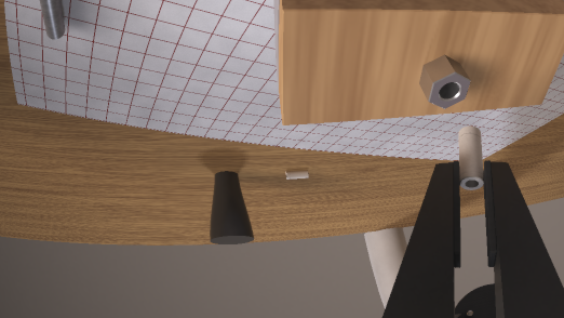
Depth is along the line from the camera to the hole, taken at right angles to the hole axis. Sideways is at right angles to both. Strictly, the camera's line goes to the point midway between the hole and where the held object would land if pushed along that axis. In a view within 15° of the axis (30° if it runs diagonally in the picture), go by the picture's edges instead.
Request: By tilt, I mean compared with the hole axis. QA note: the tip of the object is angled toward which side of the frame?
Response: Right

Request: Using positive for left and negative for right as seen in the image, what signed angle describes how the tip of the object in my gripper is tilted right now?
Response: -20°

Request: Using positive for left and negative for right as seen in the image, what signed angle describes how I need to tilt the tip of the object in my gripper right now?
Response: 20°

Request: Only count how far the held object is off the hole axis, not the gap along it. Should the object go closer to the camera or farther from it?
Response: Closer

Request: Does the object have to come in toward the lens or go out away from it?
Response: in

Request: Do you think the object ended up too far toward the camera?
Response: No
